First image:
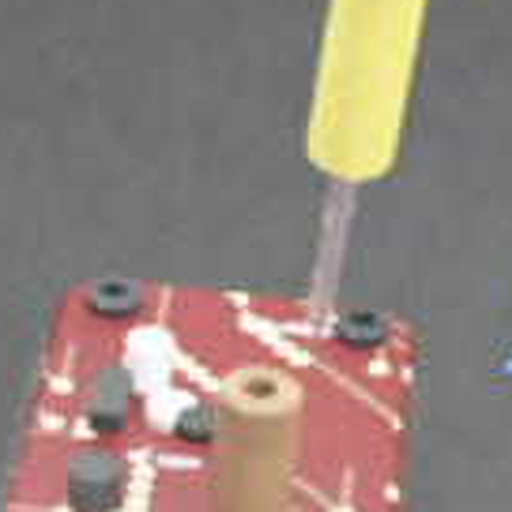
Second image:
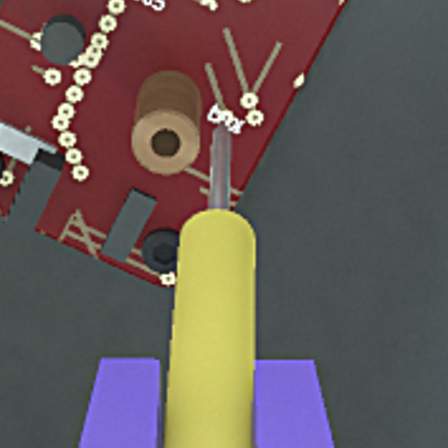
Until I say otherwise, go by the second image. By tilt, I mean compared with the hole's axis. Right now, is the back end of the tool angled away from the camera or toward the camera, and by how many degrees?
Away from the camera, 12 degrees
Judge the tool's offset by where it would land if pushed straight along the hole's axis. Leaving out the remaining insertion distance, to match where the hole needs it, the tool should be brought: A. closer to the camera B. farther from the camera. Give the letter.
B
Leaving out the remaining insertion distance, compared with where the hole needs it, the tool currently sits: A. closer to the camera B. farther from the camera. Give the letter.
A
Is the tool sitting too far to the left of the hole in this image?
No
